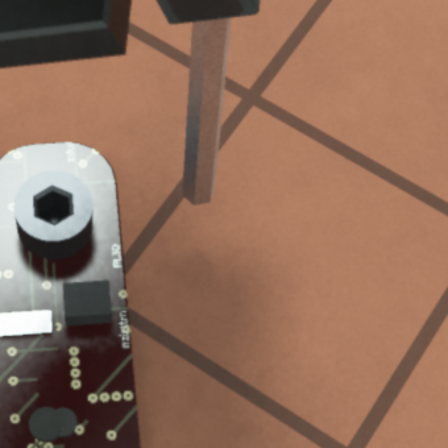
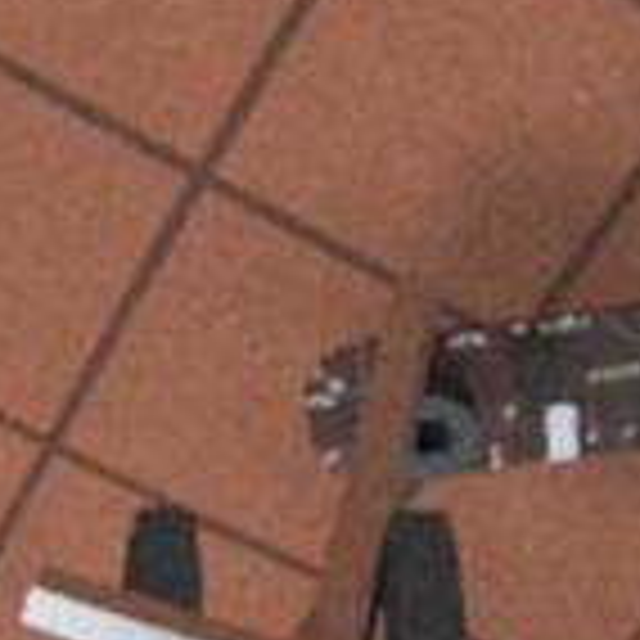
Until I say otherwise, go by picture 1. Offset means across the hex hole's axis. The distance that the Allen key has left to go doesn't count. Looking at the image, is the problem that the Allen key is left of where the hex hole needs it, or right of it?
It's right of it.
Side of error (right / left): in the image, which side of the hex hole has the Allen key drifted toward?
Right
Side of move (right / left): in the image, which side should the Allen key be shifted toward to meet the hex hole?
Left
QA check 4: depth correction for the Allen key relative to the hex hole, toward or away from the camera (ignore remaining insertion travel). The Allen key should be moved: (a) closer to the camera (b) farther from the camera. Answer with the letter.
a
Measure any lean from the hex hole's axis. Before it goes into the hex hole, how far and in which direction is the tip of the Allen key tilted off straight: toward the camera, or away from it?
8° toward the camera
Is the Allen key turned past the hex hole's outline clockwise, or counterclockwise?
clockwise
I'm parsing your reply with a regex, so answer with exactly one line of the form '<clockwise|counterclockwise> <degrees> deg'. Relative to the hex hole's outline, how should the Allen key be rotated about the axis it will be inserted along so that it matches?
counterclockwise 22 deg
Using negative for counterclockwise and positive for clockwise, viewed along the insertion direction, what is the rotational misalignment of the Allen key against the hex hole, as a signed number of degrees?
+22°
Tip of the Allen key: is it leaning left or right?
Right.
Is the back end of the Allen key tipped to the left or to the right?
left
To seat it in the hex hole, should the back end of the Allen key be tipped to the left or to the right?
right
